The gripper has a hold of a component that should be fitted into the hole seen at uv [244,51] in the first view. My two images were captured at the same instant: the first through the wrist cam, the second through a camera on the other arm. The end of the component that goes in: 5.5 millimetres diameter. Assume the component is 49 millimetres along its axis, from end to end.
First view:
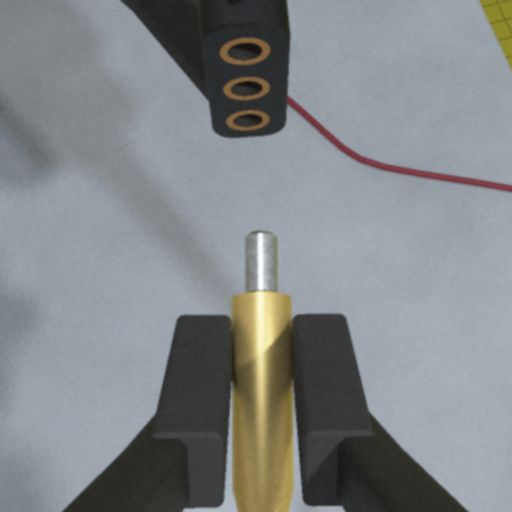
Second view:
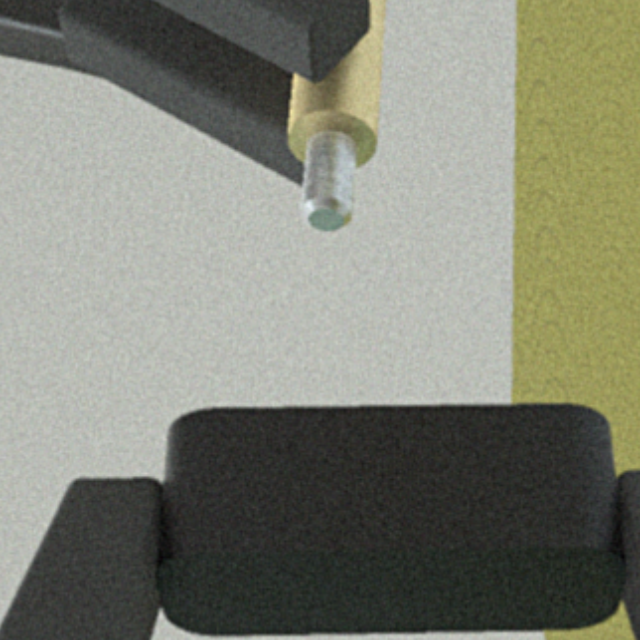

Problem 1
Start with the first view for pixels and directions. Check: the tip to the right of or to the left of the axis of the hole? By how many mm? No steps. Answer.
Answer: 0 mm

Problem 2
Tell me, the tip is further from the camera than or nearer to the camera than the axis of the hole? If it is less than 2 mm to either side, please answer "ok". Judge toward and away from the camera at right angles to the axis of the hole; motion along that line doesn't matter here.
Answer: Further

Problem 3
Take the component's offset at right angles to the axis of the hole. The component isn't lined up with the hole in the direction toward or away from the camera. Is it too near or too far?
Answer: Too far

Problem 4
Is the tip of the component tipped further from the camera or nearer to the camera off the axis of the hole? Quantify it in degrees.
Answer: 3° nearer

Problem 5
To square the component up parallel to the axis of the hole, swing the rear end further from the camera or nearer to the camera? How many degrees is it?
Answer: 3° nearer

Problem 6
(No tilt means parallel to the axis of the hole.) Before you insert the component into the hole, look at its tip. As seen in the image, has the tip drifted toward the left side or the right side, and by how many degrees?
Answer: The right side, 4 degrees

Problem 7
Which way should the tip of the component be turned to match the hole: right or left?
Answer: Left

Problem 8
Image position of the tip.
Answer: (261, 233)

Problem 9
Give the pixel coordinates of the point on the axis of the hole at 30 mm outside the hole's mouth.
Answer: (259, 221)

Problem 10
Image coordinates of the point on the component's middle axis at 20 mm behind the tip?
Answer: (262, 352)

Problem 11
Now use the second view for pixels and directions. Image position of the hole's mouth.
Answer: (254, 448)

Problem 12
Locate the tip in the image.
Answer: (326, 220)

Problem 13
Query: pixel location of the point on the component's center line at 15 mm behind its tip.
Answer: (334, 114)

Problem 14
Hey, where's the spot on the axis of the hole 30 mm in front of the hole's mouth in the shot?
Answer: (265, 218)

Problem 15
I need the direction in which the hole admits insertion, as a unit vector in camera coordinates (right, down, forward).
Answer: [0.03, 0.82, -0.58]

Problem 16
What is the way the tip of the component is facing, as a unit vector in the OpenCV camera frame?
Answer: [-0.03, 0.86, -0.52]

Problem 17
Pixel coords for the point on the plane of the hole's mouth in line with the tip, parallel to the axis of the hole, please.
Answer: (322, 449)

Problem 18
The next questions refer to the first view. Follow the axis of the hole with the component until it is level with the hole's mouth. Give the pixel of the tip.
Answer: (246, 70)

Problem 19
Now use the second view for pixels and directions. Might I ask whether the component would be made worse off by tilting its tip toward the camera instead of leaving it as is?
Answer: No

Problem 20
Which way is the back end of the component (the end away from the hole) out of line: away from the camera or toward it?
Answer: Toward it
